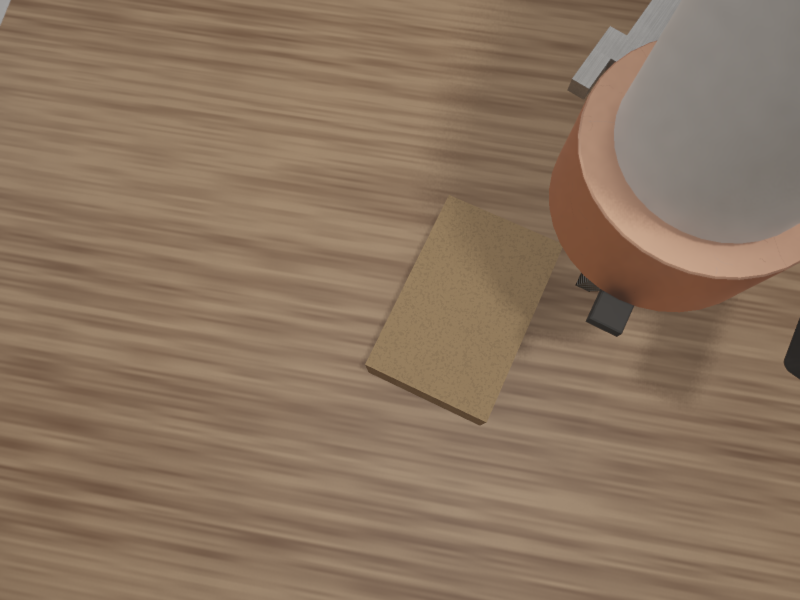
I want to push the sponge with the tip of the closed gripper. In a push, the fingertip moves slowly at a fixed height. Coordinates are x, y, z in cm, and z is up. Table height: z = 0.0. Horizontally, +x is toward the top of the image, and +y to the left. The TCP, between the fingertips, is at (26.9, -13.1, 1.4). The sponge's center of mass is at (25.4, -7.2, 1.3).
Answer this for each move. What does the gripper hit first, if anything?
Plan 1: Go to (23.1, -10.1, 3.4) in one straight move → Nothing
